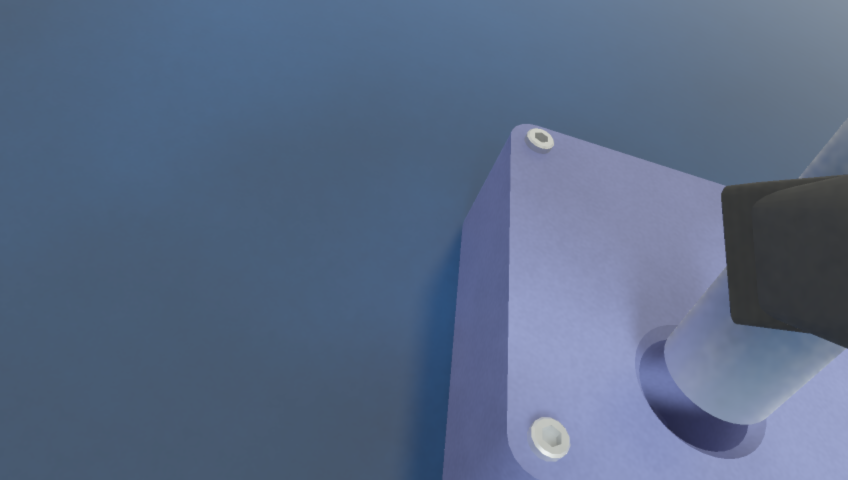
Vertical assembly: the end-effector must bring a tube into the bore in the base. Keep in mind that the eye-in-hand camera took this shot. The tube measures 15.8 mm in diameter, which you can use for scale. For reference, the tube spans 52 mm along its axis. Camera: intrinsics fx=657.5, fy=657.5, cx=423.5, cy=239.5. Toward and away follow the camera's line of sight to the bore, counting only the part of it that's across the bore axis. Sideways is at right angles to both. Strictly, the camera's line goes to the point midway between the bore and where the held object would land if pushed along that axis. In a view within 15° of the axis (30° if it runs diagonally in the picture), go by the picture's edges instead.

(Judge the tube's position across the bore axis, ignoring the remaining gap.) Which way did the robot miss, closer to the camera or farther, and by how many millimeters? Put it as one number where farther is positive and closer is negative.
-4.9 mm
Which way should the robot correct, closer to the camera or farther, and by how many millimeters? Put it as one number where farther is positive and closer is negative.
+4.9 mm
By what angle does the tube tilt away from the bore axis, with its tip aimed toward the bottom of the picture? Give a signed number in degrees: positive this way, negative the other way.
6.3
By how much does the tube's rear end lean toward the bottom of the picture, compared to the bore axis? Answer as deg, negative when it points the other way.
-6.3
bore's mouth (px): (700,387)
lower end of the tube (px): (718,372)
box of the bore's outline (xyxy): [645, 334, 755, 446]
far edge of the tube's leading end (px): (747,350)
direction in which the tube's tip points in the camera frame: [-0.23, 0.69, 0.68]
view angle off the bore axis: 47.9 degrees
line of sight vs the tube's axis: 50.1 degrees
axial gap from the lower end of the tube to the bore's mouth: 8.7 mm
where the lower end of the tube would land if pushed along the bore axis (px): (681,400)
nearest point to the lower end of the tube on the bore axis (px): (738,359)
